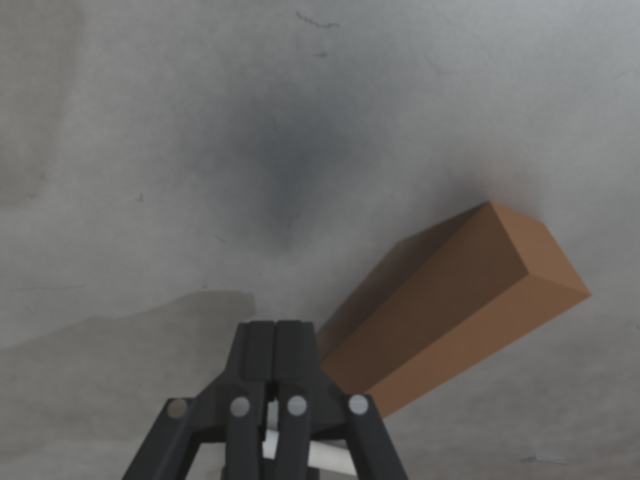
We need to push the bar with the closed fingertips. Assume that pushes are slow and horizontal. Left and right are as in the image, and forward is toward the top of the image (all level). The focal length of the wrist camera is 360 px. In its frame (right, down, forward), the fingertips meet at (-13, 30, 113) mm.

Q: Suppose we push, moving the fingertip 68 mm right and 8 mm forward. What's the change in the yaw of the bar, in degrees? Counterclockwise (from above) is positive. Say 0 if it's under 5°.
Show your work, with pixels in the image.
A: The push goes from (277, 334) to (501, 314).
In the image, it goes mostly right.
The center of mass is at (406, 346). Projected to the push's height, it's at (411, 367).
The push's line passes above the center of mass.
Pushing right, above the center of mass, turns it clockwise.
Answer: -23

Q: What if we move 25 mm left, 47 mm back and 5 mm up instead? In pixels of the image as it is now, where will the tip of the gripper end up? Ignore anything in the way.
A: (223, 407)

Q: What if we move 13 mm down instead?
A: (279, 301)

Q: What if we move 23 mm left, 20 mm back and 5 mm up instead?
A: (213, 380)
